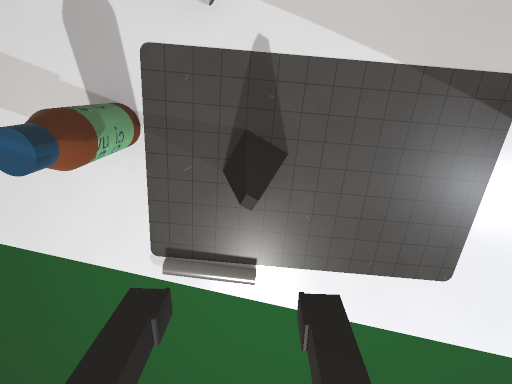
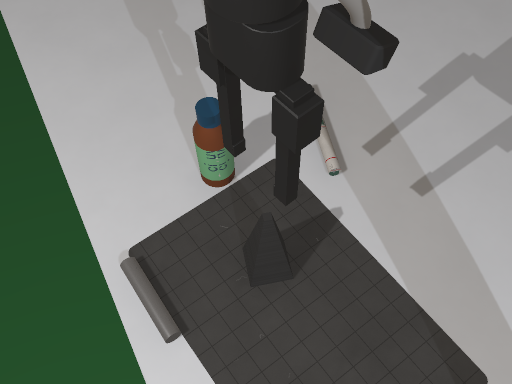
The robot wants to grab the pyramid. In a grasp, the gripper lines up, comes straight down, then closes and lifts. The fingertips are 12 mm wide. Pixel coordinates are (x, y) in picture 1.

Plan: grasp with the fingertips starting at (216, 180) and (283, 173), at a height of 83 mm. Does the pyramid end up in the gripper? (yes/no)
no
